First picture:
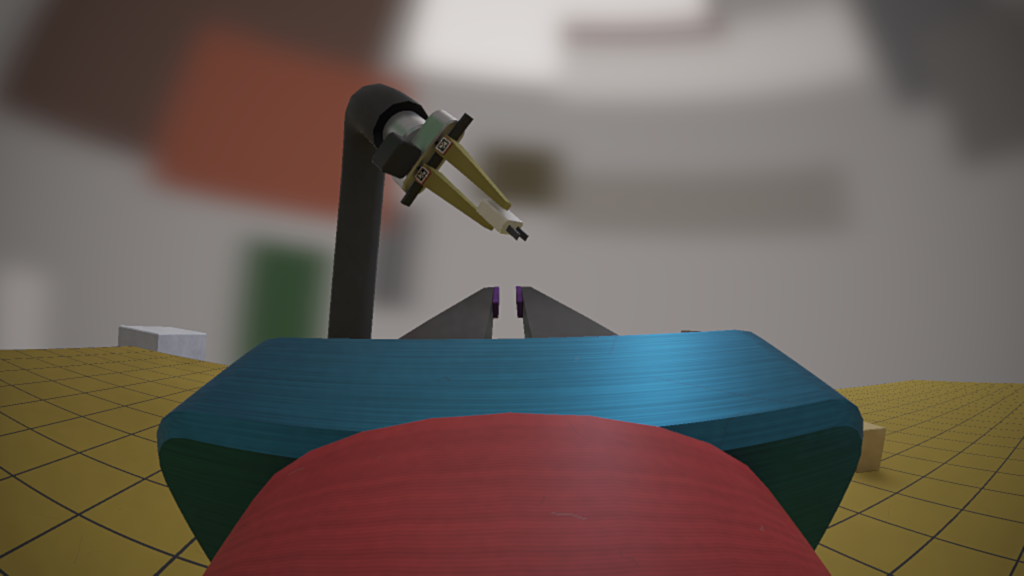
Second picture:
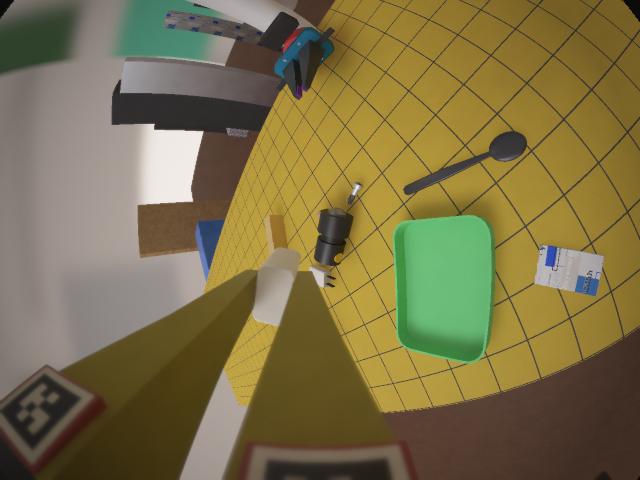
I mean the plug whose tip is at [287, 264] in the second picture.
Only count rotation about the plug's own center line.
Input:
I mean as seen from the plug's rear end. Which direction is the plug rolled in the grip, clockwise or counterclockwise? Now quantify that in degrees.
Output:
Clockwise, 11.6°

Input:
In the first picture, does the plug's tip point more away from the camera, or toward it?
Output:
Toward

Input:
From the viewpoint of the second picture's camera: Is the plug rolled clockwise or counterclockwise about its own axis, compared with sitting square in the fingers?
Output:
Clockwise
